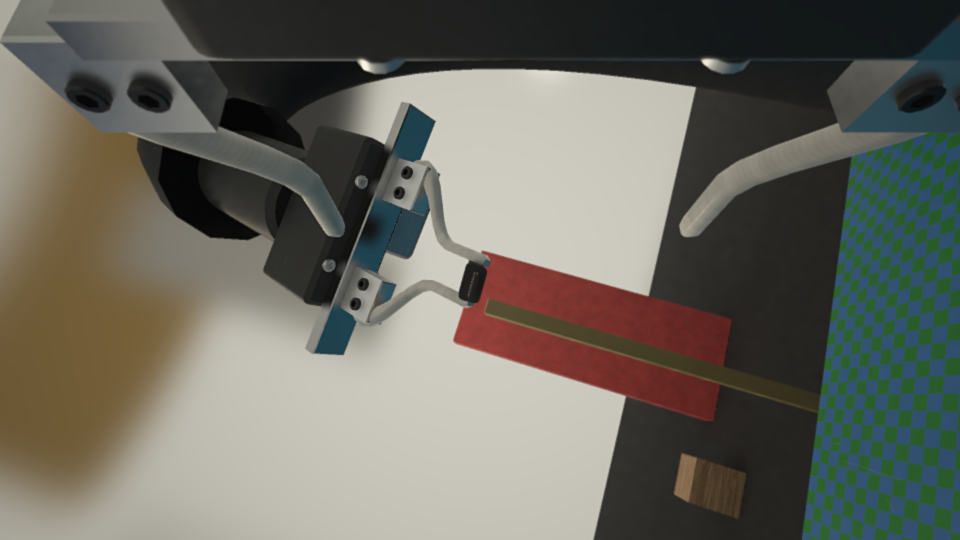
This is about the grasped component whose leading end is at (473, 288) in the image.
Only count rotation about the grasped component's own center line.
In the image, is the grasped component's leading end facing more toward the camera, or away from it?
Toward
